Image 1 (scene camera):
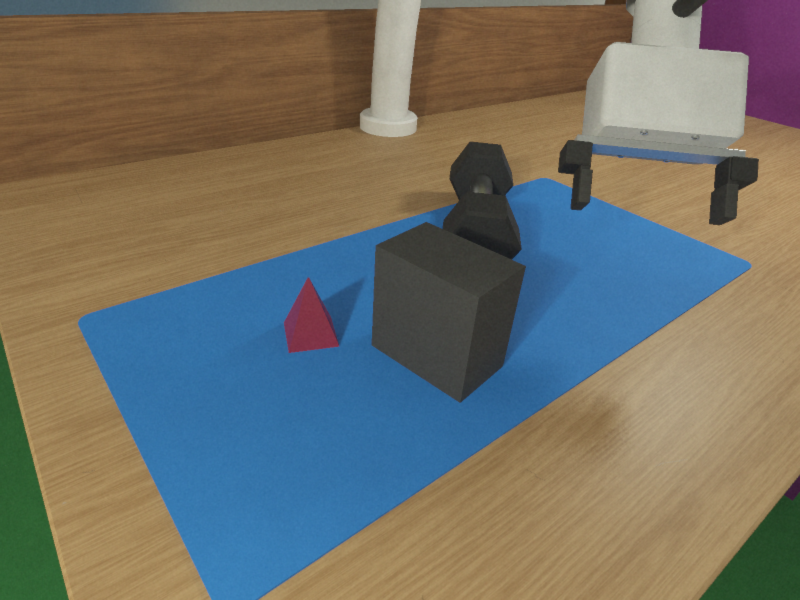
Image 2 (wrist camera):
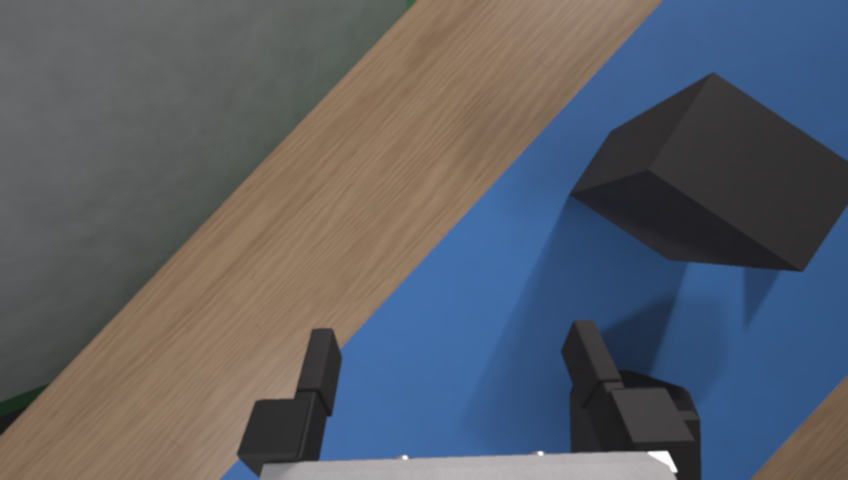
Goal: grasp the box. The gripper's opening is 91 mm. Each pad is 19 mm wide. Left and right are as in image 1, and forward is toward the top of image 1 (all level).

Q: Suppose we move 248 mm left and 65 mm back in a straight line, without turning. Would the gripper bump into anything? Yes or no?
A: No
